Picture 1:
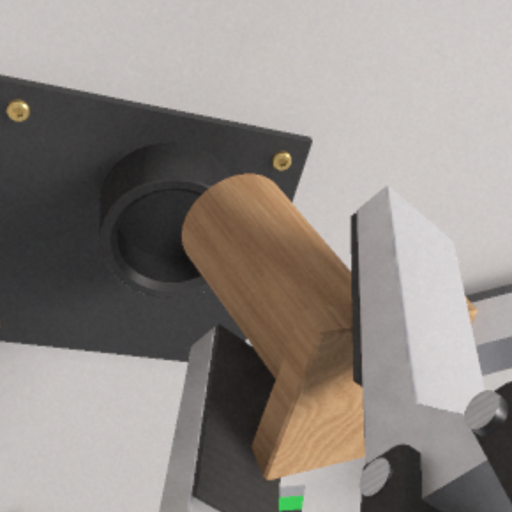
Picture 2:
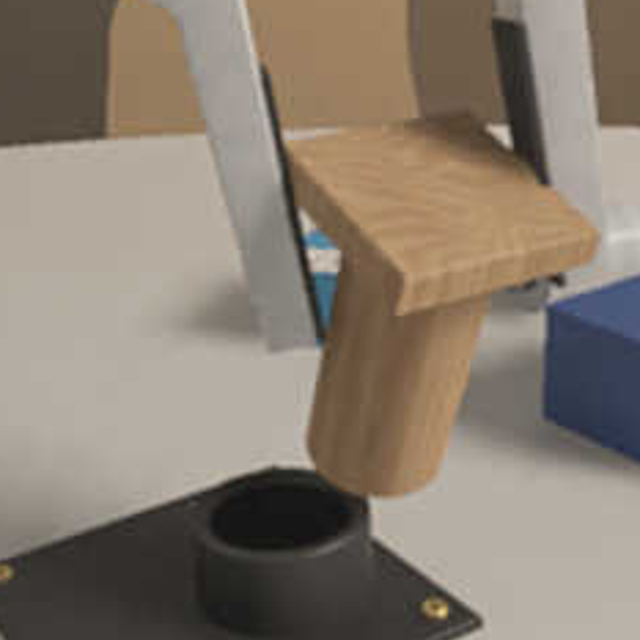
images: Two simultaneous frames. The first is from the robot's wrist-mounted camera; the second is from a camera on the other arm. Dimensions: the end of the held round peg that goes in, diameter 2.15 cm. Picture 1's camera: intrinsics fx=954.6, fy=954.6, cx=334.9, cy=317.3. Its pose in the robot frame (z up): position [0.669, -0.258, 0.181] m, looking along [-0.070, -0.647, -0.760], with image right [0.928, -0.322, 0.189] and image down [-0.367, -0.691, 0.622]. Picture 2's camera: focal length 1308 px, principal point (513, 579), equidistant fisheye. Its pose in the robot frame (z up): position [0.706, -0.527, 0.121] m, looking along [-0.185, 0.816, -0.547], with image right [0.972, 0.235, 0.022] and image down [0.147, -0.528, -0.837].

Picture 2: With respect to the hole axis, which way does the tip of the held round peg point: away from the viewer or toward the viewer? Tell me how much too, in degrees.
away, 18°

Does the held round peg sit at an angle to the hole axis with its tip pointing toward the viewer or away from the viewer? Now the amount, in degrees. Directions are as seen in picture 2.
away, 18°
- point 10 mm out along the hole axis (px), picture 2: (274, 454)
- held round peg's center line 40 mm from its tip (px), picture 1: (335, 351)
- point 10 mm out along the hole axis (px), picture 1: (177, 270)
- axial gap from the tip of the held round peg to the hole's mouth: 0.84 cm

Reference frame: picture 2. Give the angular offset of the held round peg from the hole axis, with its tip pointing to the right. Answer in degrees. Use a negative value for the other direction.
-10

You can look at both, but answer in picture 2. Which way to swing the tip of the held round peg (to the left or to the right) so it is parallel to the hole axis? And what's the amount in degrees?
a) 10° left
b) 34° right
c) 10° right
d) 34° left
c
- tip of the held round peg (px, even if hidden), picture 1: (229, 216)
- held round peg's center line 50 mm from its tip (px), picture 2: (437, 193)
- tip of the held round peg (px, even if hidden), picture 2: (371, 455)
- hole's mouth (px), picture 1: (174, 242)

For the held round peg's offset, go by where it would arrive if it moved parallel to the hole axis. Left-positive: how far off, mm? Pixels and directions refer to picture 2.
-15.2 mm

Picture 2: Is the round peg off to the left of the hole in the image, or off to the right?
It's off to the right.
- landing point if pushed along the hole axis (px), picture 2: (373, 502)
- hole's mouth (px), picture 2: (278, 509)
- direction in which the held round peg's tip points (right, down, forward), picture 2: [-0.24, 0.62, 0.74]
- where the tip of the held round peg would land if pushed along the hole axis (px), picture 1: (224, 193)

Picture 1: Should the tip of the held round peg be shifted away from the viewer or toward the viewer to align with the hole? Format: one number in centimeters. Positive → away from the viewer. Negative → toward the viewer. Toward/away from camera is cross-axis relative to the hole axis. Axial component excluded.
+0.99

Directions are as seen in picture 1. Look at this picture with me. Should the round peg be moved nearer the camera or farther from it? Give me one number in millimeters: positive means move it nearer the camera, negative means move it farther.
-9.9 mm
